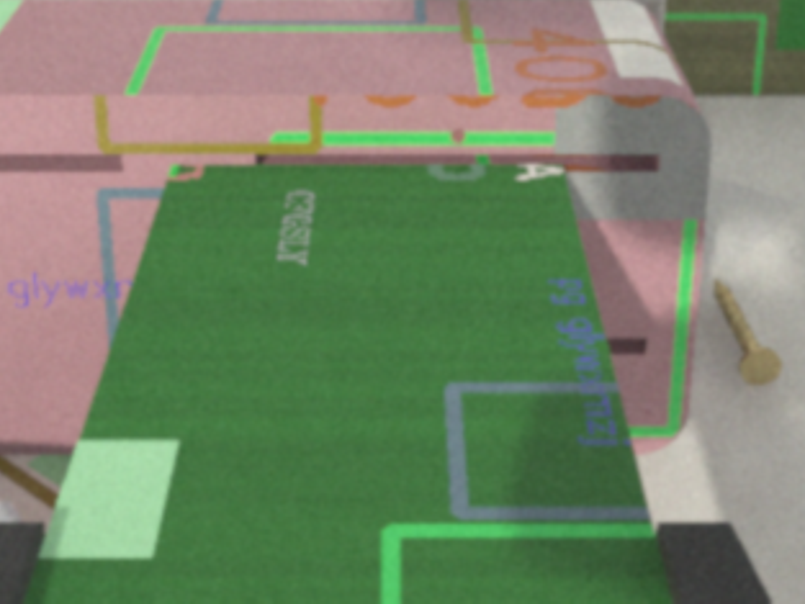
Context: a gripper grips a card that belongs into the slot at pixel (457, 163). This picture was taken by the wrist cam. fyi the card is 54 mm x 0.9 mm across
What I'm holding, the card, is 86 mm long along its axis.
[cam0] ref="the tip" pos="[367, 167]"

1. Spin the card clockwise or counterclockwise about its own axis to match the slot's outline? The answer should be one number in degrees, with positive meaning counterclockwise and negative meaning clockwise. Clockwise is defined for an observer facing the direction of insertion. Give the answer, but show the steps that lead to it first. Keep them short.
Across its tip, its midline runs from [182, 167] to [552, 167]
Matched to the slot, that would run from [182, 167] to [552, 167]
So it's rolled about 0°
=> 0
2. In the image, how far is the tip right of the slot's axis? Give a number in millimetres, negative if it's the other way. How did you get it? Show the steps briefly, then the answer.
Tip at [367, 167], slot at [457, 163]
Gap along the axis ≈ 0.1 mm
Pushed straight in, it lands at [367, 166]
Its miss has a component of 90.2 px left
Scale that way ≈ 7.23 px/mm
Offset = 90.2 / 7.23 = 12.5 mm
=> -12.5
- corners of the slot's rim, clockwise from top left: [254, 154], [660, 154], [658, 172], [255, 172]
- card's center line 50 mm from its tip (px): [357, 387]
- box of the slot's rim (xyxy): [254, 154, 660, 172]
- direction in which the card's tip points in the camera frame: [0.00, -0.33, 0.94]
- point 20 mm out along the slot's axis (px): [464, 236]
